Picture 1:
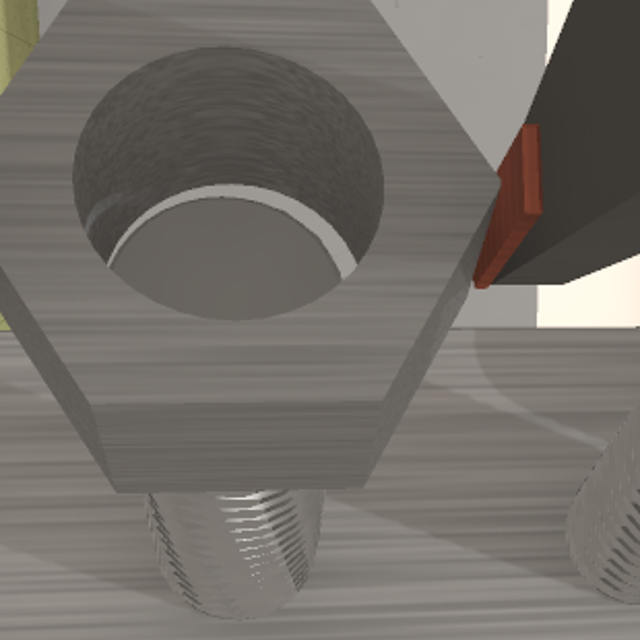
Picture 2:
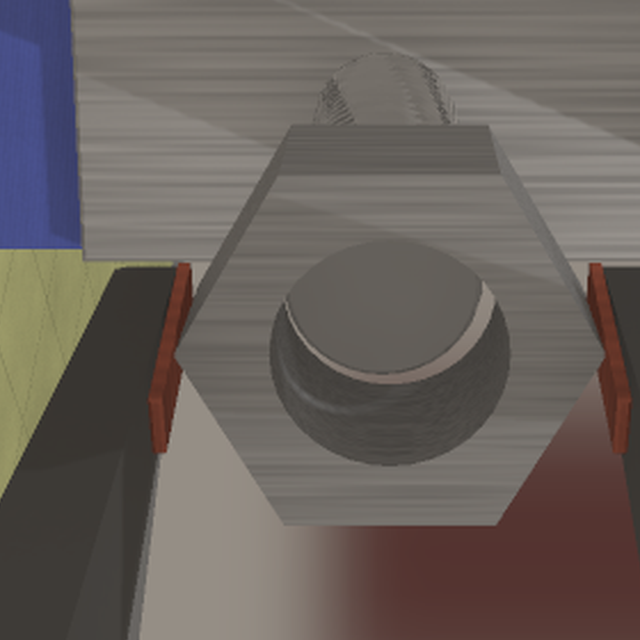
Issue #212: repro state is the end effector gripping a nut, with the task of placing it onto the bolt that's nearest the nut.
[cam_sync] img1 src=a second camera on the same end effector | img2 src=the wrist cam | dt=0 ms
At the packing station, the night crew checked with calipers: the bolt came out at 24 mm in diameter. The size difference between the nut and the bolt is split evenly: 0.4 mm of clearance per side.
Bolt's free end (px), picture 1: [225, 301]
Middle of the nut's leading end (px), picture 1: [234, 300]
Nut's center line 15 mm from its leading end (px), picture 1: [232, 215]
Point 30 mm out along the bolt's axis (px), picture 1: [216, 107]
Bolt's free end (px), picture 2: [382, 284]
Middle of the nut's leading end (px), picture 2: [389, 284]
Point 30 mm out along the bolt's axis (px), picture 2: [380, 394]
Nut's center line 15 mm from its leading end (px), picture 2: [389, 334]
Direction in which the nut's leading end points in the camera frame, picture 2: [0.00, -0.22, 0.98]
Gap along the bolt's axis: 0.2 mm
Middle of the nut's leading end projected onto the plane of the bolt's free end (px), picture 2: [389, 284]
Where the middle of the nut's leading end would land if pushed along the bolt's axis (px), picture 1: [235, 301]
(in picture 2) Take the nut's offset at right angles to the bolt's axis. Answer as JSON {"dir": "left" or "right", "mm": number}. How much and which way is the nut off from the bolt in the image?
{"dir": "right", "mm": 0.9}
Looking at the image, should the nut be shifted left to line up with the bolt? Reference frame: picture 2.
Yes
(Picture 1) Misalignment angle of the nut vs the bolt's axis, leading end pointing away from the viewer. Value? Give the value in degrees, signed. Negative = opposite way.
0
